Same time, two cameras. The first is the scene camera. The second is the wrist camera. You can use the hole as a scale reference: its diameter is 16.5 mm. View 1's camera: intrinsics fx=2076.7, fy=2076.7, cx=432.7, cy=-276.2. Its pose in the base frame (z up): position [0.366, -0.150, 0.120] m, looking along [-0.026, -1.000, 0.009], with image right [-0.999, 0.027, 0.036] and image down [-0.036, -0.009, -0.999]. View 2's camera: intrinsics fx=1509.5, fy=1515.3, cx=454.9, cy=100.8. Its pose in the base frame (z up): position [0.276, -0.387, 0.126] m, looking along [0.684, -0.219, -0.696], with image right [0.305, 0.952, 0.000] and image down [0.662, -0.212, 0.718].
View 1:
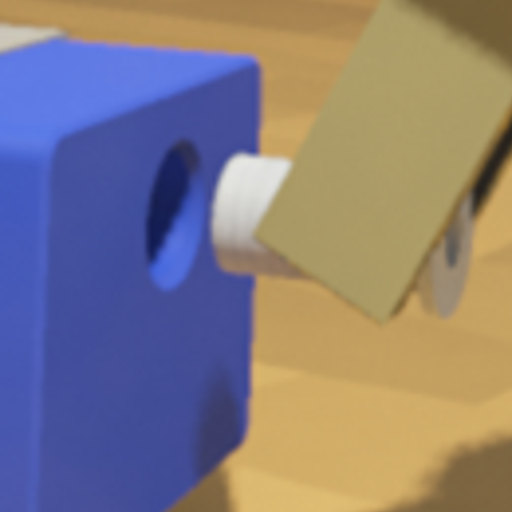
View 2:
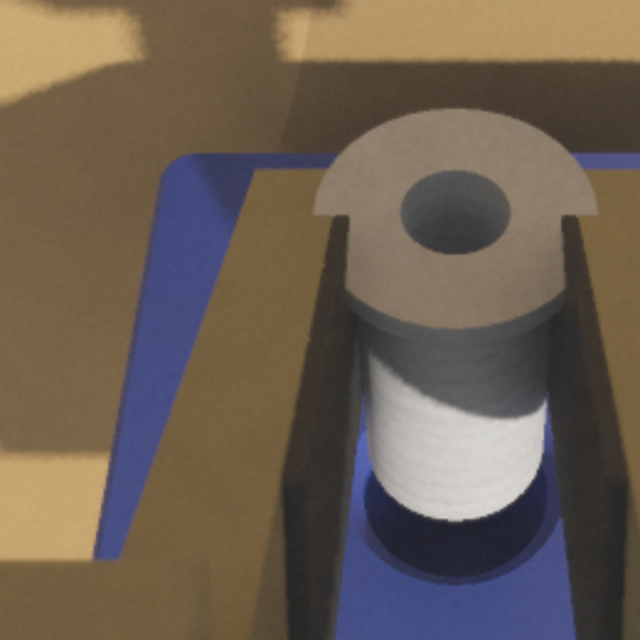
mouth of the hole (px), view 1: [176, 213]
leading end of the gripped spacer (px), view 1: [234, 213]
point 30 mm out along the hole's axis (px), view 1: [394, 236]
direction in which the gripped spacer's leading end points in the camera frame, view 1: [-0.96, -0.04, 0.28]
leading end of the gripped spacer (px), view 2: [455, 440]
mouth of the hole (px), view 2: [455, 481]
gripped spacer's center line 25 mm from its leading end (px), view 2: [455, 253]
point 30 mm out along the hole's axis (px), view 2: [455, 272]
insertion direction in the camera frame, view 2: [0.00, 0.70, 0.72]
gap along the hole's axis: 8.2 mm
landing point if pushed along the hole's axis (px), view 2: [455, 490]
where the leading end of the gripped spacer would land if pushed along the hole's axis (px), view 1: [176, 207]

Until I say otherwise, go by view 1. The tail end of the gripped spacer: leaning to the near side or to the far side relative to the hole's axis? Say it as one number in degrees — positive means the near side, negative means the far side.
0.0

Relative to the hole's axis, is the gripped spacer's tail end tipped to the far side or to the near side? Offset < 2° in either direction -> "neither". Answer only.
neither

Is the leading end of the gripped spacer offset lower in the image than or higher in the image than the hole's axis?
higher

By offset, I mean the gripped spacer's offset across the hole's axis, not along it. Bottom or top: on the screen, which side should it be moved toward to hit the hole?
bottom

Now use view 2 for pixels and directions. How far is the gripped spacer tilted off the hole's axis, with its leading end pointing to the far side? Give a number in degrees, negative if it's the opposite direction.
-0.2
